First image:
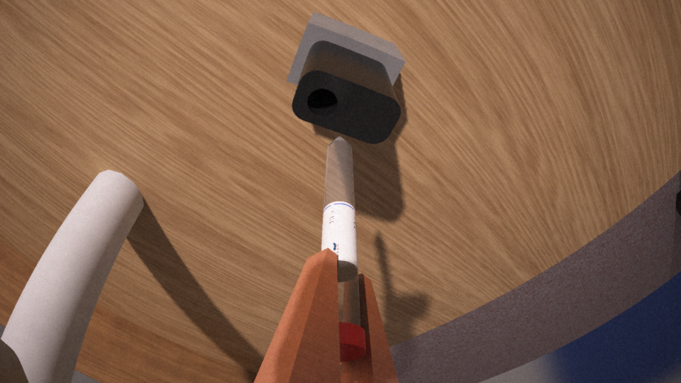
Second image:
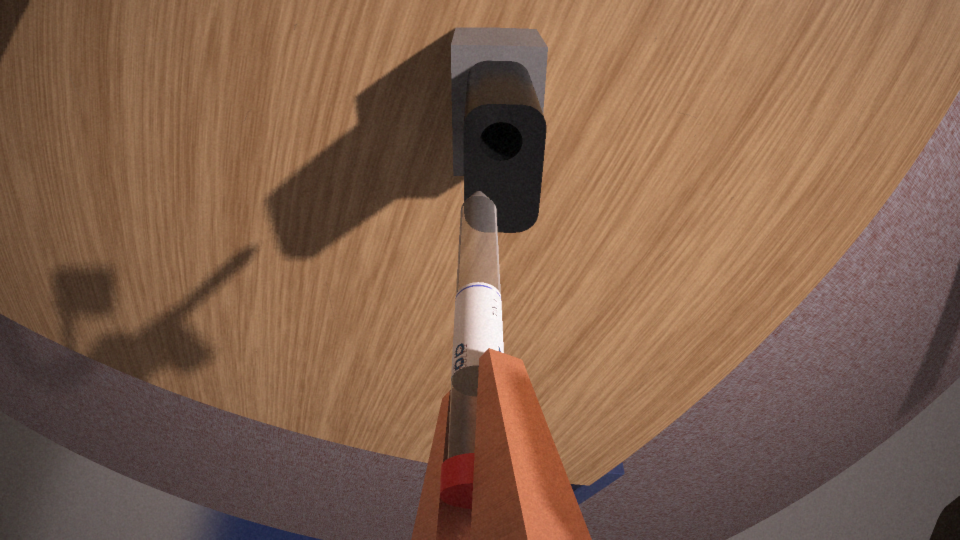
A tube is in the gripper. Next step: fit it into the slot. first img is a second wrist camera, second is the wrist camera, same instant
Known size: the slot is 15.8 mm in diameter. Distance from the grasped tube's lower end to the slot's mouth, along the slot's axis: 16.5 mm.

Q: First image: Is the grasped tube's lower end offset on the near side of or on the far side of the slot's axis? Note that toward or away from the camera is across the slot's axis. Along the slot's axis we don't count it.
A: Far side
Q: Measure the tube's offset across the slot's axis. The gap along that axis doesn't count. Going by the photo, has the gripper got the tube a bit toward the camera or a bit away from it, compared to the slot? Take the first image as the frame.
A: A bit away from the camera, 11.8 mm.
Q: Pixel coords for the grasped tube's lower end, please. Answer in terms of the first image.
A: [339, 138]
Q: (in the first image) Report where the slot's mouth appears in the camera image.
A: [322, 102]
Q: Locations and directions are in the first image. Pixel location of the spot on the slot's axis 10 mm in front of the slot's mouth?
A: [321, 110]
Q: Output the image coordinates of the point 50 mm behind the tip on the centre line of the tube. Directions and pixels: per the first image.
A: [339, 208]
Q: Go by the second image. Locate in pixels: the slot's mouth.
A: [501, 141]
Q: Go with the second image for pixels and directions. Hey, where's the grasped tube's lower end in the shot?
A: [478, 194]
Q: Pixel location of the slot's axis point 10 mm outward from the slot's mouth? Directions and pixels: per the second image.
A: [502, 153]
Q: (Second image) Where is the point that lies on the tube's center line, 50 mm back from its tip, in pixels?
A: [478, 292]
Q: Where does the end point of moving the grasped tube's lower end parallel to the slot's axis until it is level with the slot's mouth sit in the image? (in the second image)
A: [478, 172]
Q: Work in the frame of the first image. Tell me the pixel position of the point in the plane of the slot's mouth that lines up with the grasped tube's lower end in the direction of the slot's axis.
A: [339, 123]
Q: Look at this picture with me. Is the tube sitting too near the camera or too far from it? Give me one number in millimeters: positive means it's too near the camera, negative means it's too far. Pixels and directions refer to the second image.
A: -12.5 mm
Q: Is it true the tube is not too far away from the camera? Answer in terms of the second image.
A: No
